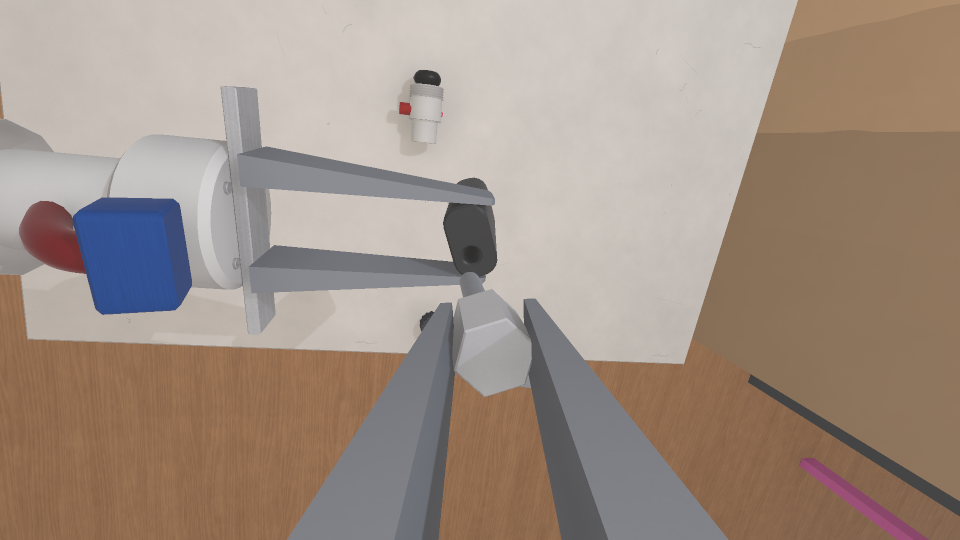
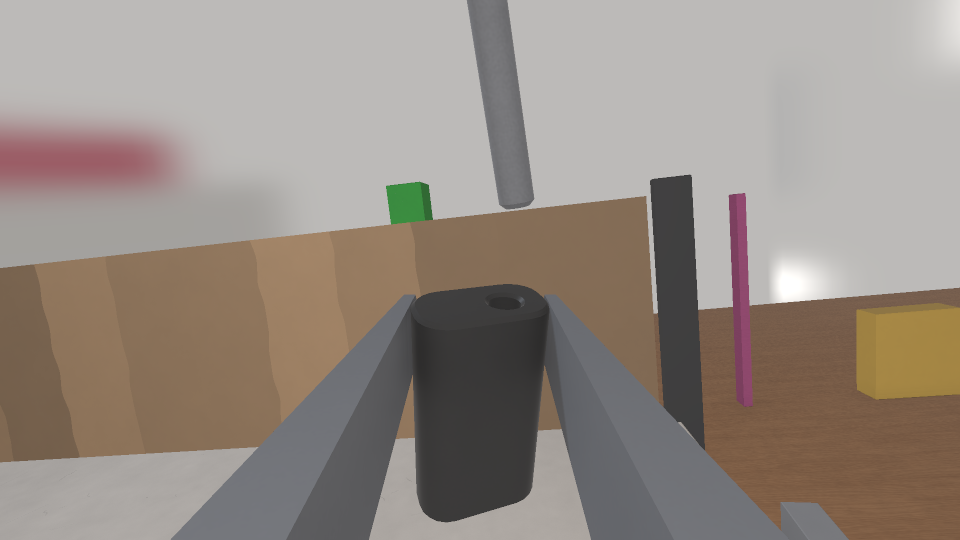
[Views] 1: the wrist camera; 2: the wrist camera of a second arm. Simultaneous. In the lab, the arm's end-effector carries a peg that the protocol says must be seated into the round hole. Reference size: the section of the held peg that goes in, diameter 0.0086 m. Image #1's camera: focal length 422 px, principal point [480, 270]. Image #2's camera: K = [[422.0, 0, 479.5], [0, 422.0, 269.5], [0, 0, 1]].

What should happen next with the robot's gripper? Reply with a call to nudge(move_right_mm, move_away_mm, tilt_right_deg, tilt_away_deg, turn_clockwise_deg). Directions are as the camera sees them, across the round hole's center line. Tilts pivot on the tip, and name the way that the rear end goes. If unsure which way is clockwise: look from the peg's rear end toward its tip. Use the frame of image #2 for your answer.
nudge(-1.8, -0.3, 12, -5, 0)
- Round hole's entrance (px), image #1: [471, 255]
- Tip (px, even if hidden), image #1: [469, 281]
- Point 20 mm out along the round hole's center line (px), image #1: [469, 272]
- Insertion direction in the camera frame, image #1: [0.01, -0.40, 0.92]
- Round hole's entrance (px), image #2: [504, 300]
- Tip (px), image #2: [517, 206]
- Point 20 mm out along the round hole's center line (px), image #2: [509, 227]
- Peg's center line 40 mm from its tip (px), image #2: [490, 25]
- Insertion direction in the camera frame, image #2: [-0.03, 0.93, 0.36]
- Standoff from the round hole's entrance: 25 mm
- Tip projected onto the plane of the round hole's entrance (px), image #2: [511, 300]
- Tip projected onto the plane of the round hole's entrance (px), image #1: [471, 258]
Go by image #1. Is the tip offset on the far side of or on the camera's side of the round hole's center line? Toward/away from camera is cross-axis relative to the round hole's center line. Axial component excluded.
Far side
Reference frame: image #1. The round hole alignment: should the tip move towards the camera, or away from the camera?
Towards
